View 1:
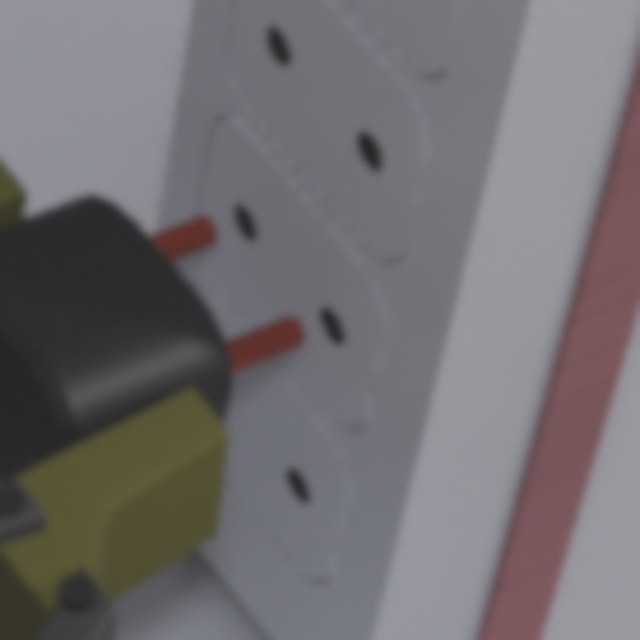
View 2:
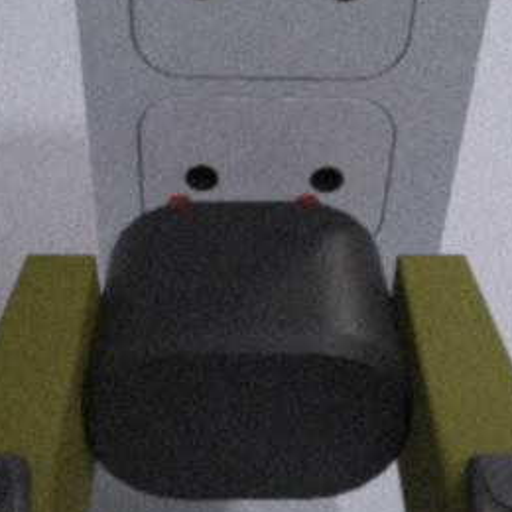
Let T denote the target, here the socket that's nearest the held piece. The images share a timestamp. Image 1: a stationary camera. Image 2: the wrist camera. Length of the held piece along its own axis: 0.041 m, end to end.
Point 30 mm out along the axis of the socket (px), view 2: (270, 339)
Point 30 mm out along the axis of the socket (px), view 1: (86, 368)
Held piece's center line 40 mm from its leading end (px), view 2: (247, 425)
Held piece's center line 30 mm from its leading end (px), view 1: (55, 357)
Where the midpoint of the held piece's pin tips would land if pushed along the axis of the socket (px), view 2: (243, 192)
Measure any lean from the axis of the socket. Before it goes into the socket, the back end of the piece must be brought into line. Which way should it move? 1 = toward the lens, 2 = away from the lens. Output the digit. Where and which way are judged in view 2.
2
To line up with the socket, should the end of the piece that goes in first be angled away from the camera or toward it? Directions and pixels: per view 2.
toward
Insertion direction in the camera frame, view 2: [0.00, -0.53, 0.85]
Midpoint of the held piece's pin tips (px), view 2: (243, 204)
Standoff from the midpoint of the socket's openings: 2.7 mm
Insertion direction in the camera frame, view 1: [0.86, -0.41, 0.29]
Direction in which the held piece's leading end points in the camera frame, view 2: [-0.01, -0.44, 0.90]
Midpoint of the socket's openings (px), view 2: (264, 179)
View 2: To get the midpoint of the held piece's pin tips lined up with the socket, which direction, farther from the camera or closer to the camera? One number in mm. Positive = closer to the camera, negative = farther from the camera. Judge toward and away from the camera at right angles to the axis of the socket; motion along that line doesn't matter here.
2.5
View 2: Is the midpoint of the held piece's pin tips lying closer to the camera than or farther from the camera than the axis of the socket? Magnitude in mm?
Farther, 2.5 mm
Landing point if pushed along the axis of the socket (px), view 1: (271, 270)
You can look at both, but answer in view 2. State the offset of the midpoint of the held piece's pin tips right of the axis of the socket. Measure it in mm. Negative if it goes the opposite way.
-3.3
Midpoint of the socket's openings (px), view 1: (288, 274)
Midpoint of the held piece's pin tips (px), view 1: (253, 279)
